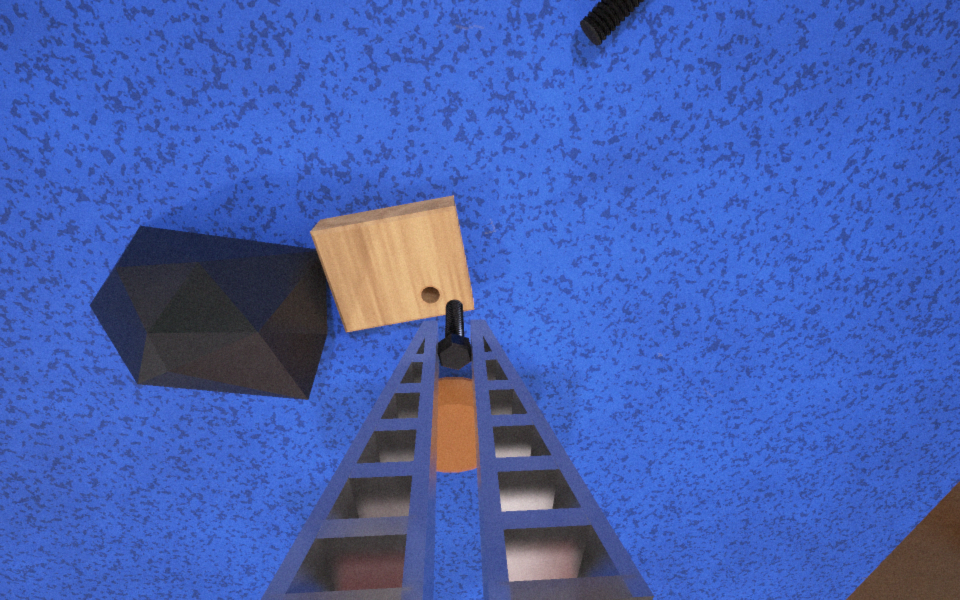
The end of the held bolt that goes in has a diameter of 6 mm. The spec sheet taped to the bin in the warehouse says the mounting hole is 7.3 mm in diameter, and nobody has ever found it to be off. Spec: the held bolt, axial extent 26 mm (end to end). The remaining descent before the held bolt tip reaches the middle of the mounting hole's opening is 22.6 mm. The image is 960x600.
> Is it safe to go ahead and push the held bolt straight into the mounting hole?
Not yet. Tilt the held bolt's rear end 7° toward the camera, pivoting on its tip. Shift the held bolt 9 mm left and 8 mm away from the camera. Then slide it straight in.
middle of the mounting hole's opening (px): [430, 296]
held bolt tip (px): [454, 306]
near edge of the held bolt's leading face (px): [454, 299]
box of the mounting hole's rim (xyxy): [421, 288, 439, 304]
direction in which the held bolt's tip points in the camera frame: [-0.05, -0.56, 0.82]
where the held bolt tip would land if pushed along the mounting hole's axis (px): [453, 278]
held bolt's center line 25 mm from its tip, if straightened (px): [455, 347]
